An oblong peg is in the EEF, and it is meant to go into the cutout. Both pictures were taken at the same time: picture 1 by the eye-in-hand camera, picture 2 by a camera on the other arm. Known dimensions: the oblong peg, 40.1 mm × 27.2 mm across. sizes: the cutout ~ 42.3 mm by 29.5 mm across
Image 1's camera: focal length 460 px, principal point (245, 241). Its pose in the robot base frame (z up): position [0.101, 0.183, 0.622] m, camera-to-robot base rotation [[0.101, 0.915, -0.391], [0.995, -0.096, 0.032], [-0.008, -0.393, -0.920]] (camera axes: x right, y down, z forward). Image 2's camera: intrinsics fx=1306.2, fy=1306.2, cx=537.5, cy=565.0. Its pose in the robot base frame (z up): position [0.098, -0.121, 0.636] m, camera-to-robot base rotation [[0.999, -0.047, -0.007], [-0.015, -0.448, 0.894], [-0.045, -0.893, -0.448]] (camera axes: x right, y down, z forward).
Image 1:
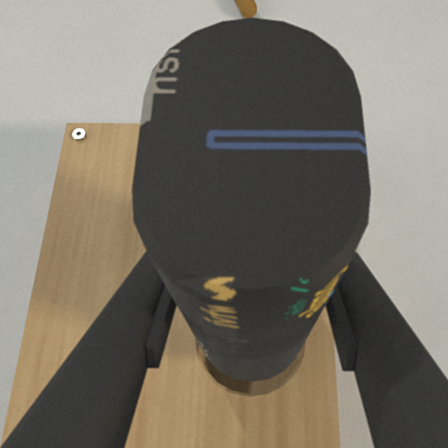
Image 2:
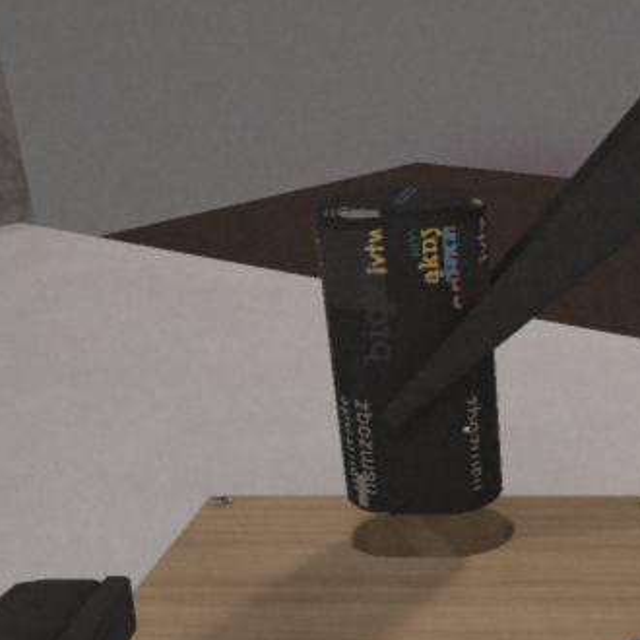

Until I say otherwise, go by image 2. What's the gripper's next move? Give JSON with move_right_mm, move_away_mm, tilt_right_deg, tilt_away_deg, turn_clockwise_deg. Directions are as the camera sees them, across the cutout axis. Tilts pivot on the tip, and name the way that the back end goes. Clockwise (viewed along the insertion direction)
{"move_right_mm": 0.6, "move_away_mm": -0.4, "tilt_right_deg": 0, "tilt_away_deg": 0, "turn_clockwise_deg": 0}
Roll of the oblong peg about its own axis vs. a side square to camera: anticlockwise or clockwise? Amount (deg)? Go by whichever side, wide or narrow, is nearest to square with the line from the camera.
12° clockwise
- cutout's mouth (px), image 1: (250, 316)
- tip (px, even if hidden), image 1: (251, 304)
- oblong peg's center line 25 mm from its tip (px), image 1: (251, 273)
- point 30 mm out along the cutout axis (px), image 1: (250, 283)
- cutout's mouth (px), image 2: (431, 531)
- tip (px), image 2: (425, 494)
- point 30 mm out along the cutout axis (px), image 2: (421, 422)
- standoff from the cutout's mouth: 10 mm
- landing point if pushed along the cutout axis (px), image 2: (428, 531)
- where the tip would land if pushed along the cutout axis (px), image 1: (251, 313)
